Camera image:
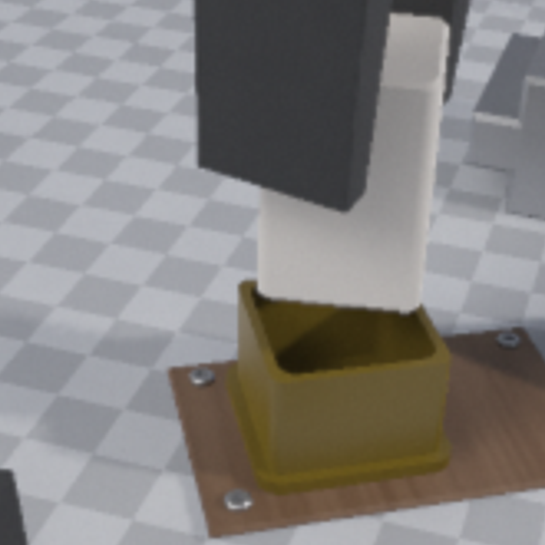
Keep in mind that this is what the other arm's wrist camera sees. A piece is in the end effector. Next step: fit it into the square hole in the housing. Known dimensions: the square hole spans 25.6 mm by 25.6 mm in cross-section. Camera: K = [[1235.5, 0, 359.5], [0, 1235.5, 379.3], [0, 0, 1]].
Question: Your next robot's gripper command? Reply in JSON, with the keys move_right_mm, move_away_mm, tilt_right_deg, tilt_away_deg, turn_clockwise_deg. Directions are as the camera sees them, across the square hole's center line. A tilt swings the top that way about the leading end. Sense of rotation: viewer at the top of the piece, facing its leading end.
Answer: {"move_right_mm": -0.1, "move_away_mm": 0.3, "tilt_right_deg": 0, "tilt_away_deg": 0, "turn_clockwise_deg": -21}
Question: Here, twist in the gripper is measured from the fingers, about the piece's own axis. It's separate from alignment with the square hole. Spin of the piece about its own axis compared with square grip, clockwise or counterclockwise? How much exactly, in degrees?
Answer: Counterclockwise, 17 degrees
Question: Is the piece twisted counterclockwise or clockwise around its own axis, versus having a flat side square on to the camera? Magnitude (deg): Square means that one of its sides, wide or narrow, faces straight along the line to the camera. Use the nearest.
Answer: Clockwise, 4 degrees
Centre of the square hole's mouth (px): [341, 319]
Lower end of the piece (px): [345, 264]
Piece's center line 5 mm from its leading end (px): [347, 236]
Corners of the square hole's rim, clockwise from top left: [247, 285], [393, 270], [441, 357], [281, 376]
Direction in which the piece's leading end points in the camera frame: [-0.06, 0.79, 0.61]
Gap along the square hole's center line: 10.7 mm
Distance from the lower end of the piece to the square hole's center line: 0.3 mm
